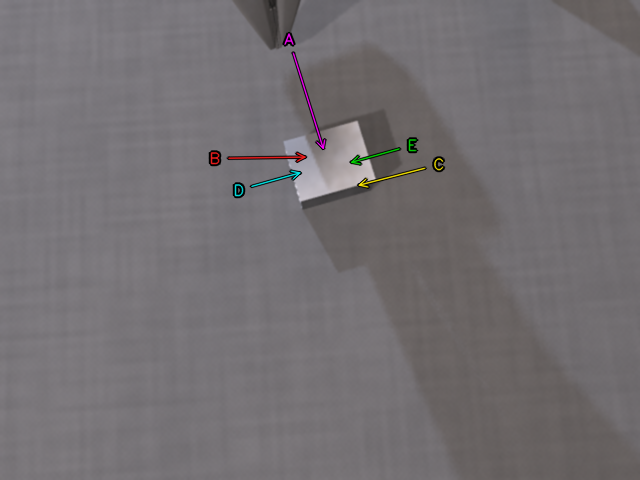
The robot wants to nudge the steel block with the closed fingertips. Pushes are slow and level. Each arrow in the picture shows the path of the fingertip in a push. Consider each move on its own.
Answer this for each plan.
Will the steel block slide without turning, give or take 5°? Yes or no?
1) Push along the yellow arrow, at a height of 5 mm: No
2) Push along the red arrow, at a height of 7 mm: No
